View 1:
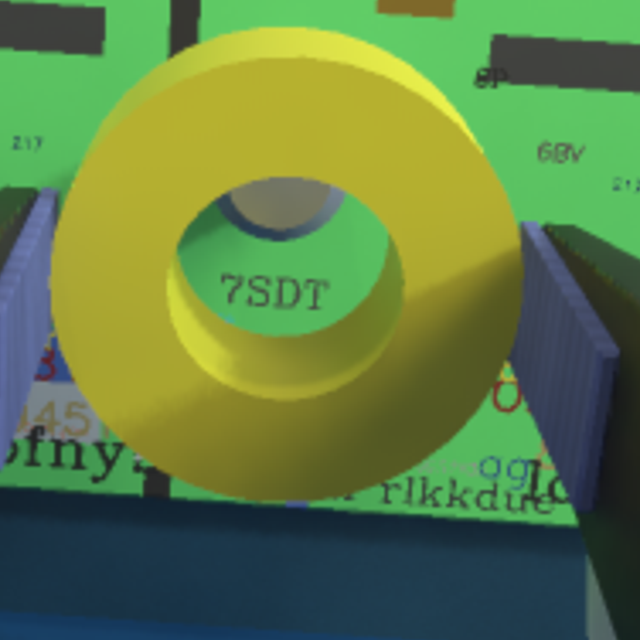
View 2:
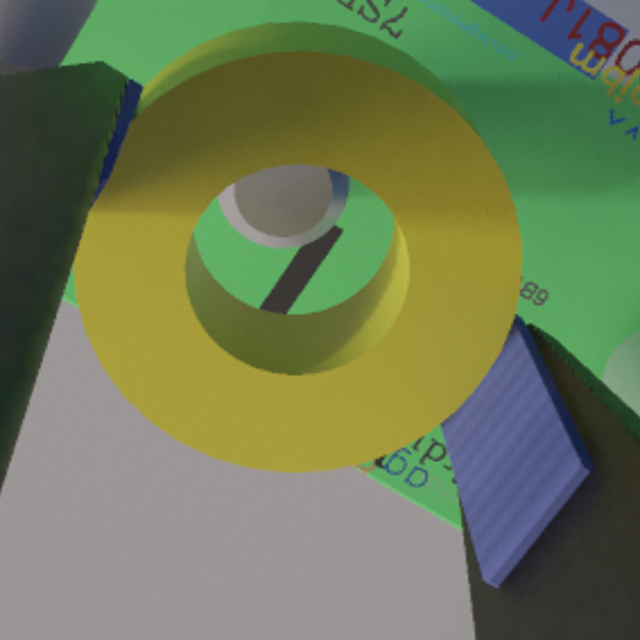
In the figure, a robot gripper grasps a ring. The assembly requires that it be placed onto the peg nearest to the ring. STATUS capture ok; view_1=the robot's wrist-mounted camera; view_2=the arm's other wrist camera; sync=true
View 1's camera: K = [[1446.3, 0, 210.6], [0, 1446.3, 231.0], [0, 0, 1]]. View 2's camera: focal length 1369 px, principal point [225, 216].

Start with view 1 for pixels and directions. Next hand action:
It's lined up and straight, so guide it straight on.
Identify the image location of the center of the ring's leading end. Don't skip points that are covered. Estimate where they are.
[281, 237]
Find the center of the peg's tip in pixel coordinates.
[279, 179]
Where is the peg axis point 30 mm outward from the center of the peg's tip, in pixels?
[287, 280]
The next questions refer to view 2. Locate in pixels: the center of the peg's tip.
[283, 190]
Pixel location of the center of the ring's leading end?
[293, 220]
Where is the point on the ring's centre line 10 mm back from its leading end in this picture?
[295, 256]
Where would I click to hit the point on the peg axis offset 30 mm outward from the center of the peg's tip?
[287, 294]
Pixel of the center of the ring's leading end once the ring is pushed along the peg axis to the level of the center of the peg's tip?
[290, 179]
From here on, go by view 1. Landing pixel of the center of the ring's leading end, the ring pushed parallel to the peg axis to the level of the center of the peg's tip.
[278, 193]
